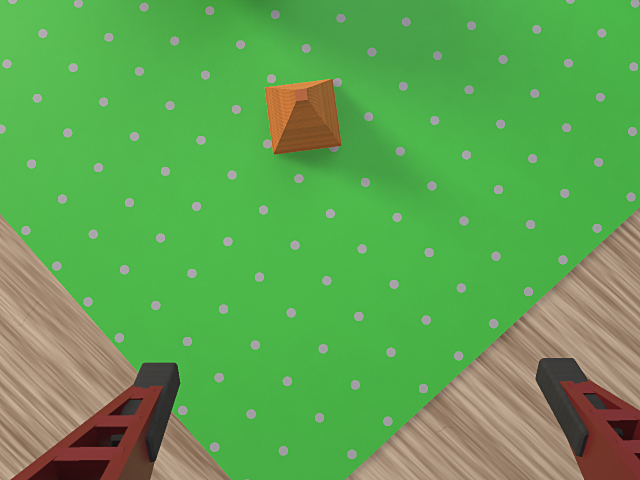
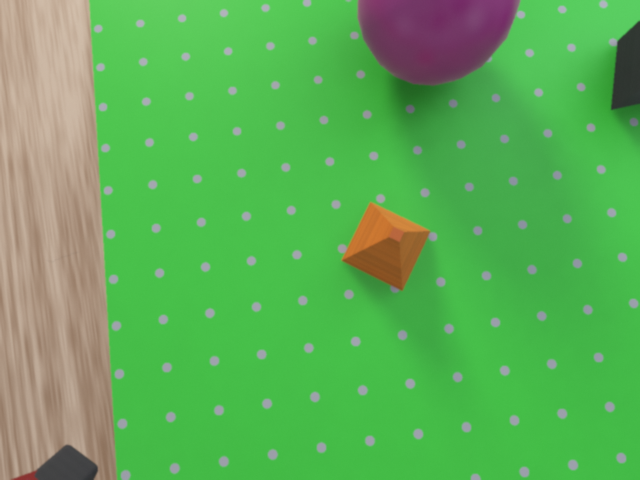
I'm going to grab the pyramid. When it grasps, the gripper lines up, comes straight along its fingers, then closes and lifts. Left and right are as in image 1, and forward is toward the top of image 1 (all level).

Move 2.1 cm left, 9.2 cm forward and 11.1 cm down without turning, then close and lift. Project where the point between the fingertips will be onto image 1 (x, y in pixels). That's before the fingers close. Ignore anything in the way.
(290, 118)

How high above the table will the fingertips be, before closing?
1.0 cm

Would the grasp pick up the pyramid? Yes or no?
Yes
